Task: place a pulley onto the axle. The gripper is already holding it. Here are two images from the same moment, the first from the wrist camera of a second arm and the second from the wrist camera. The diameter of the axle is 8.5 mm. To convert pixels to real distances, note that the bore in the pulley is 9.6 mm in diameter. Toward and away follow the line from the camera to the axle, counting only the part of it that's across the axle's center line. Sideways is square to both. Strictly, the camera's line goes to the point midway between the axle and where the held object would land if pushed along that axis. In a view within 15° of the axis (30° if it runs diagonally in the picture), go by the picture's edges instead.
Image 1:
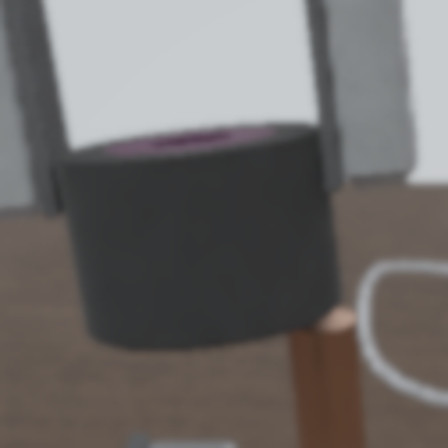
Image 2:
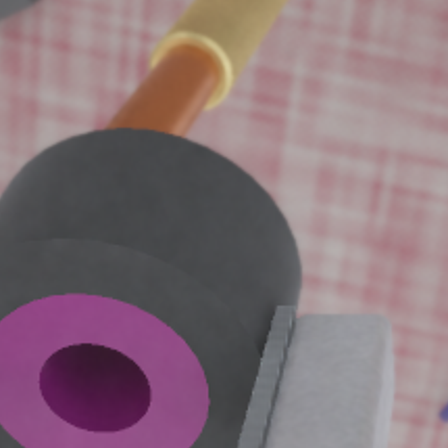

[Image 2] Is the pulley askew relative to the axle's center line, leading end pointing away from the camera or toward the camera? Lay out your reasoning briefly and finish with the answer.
If it were straight, the pulley would be seen about 33° from end-on
It's seen about 35° from end-on
Its rear end leans 35 - 33 = 2° away from the camera, so its leading end points toward the camera
So: toward
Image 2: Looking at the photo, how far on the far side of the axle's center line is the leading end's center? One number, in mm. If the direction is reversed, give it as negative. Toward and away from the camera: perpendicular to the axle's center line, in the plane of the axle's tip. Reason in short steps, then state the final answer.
Image 2: leading end at [150, 262], axle at [42, 273]
Image 1: leading end at [217, 317], axle at [321, 320]
Let g be the gap along the axis, d the offset away from image 2's camera, and s the offset to the right in image 2
s ≈ 8.1 mm
In image 2 it looks -6.8 mm out along the axis: 0.58 g + 0.82 d - 0.04 s = -6.8
In image 1 it looks 1.3 mm out along the axis: 0.95 g + 0.22 d + 0.22 s = 1.3
Solving: g = 1.6 mm, d = -9.0 mm
So: -9.0
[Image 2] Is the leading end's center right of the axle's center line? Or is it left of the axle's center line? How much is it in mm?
right, 8.1 mm
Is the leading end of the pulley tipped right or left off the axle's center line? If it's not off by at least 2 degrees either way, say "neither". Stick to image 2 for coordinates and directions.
left
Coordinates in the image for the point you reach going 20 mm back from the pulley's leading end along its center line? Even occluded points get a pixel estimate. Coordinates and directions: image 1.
[191, 147]
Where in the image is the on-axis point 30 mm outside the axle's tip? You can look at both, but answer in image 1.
[298, 64]
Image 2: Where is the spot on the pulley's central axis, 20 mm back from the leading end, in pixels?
[97, 383]
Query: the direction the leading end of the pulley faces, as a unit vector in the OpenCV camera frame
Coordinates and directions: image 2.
[0.00, -0.54, 0.84]
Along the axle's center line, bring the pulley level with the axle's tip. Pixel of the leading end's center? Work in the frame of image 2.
[155, 254]
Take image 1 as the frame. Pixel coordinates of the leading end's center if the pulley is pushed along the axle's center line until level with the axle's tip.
[219, 331]
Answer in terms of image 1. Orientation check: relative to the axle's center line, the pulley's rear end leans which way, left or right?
left
